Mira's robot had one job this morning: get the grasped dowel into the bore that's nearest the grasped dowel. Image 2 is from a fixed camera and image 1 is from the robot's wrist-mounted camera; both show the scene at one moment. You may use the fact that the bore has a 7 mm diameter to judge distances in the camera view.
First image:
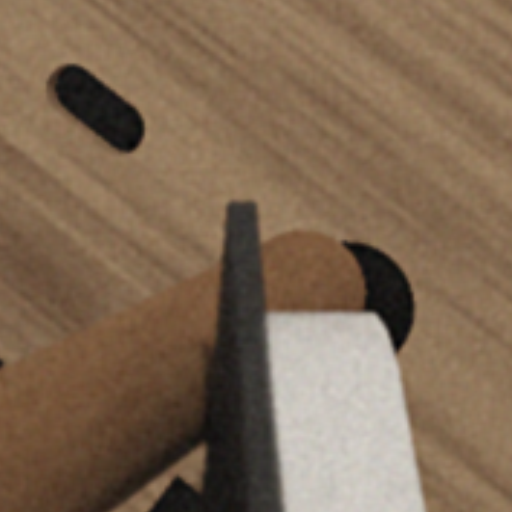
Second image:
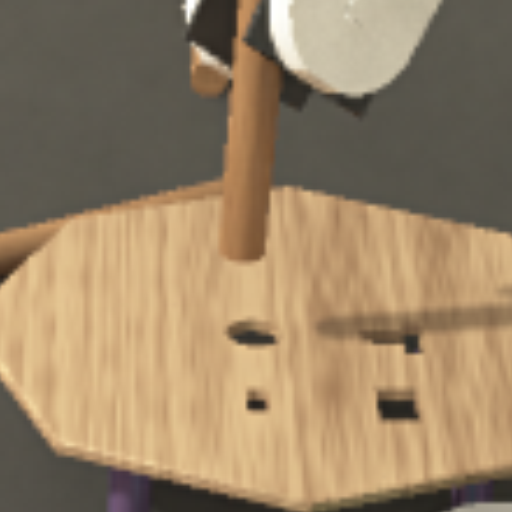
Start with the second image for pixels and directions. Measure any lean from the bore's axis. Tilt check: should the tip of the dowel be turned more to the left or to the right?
right
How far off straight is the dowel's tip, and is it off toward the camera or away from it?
2°, away from the camera
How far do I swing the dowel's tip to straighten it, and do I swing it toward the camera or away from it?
2°, toward the camera
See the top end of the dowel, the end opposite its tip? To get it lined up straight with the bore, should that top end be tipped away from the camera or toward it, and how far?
Away from the camera, 2 degrees.
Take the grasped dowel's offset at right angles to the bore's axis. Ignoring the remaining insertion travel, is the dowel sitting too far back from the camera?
No.
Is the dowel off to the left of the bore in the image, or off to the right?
It's off to the left.
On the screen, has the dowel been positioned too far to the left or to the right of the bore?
It has been positioned too far to the left.
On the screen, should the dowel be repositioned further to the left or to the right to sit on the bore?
It should be repositioned further to the right.
